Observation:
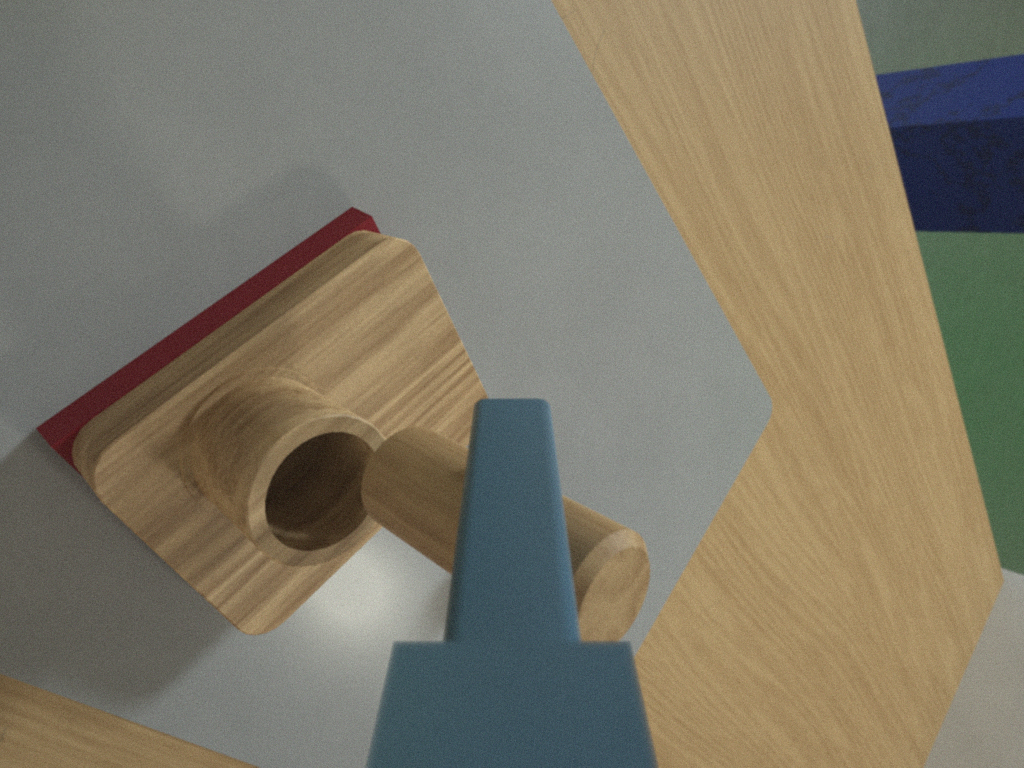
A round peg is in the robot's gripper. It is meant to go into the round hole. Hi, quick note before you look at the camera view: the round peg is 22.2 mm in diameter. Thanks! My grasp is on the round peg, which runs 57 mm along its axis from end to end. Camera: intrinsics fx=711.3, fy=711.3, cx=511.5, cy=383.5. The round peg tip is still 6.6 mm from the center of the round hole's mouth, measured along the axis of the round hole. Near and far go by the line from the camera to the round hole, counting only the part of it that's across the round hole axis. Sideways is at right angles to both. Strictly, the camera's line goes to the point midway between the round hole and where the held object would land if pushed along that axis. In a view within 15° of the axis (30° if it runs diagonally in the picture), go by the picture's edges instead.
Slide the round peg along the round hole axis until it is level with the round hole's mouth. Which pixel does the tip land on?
[384, 462]
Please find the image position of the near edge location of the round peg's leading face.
[374, 453]
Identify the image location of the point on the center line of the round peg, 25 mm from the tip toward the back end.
[479, 519]
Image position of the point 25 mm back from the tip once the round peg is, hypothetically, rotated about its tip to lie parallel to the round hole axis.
[477, 521]
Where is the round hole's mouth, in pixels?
[325, 492]
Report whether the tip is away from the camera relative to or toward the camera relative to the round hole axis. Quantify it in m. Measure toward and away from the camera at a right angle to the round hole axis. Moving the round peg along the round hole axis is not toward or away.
away, 0.008 m
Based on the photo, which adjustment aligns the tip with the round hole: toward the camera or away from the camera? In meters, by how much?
toward, 0.008 m
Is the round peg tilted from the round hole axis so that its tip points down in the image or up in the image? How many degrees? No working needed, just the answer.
down, 1 degree
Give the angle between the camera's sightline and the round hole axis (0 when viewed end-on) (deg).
38 degrees
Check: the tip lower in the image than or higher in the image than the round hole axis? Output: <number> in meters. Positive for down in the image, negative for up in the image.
-0.012
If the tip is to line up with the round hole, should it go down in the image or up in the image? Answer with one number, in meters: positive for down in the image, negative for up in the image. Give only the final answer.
+0.012
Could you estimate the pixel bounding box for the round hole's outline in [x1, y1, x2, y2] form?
[265, 432, 379, 551]
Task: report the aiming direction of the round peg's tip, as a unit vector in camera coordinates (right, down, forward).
[-0.69, -0.26, 0.67]
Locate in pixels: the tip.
[401, 473]
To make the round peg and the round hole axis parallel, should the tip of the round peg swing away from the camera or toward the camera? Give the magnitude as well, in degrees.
away, 1 degree
